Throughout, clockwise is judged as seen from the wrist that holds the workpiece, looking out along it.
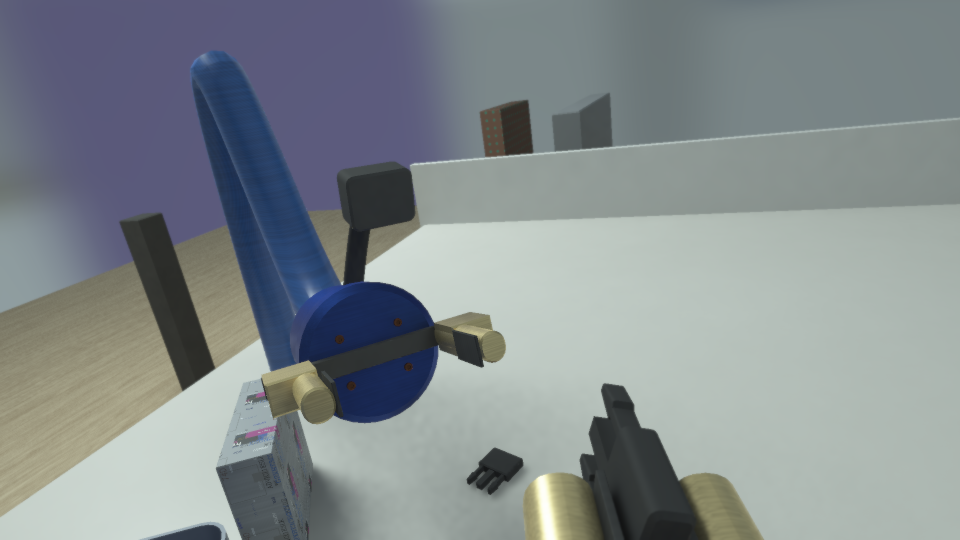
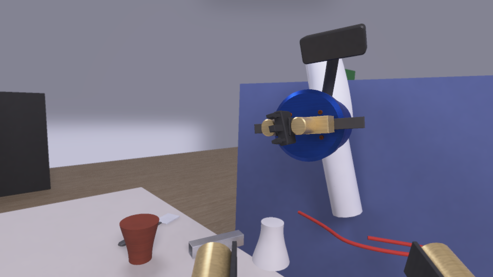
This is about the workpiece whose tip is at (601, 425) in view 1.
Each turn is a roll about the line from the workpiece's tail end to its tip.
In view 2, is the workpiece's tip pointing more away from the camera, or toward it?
Toward
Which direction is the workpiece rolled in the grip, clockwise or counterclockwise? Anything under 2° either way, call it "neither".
Clockwise
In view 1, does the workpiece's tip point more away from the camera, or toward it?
Away
